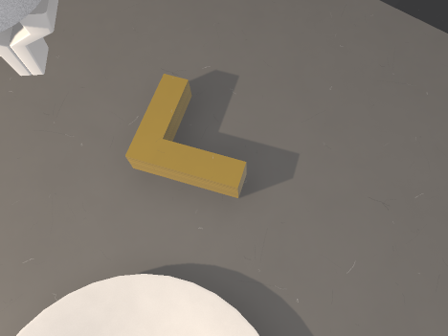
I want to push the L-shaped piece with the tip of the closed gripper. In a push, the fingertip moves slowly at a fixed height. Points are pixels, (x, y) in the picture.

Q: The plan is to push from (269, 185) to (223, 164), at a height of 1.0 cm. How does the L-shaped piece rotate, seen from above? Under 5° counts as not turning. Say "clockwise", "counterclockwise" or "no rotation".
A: no rotation

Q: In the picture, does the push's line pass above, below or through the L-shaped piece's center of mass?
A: Through it

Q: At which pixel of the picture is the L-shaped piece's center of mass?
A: (178, 143)

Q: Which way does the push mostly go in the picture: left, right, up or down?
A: left
